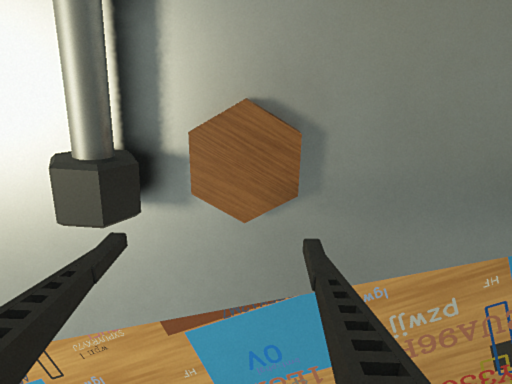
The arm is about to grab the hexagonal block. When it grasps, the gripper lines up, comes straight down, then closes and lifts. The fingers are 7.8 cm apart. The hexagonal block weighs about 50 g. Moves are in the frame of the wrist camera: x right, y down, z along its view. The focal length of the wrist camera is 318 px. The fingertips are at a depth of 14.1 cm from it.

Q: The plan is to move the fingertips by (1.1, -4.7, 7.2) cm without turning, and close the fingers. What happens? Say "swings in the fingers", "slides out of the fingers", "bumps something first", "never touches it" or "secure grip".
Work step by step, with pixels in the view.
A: Open fingertips: (188, 152) and (303, 156)
Their height above the table: 0.8 cm
Way in: clear.
The fingers overlap it by 1.1 cm from their tips.
Width at the pads: 7.0 cm
Once gripped, the pads press on it head-on.
Weight: about 50 g
Center of mass: (245, 161), 0.5 cm horizontally from the middle of where it's gripped
The pads can hold that.
Answer: secure grip
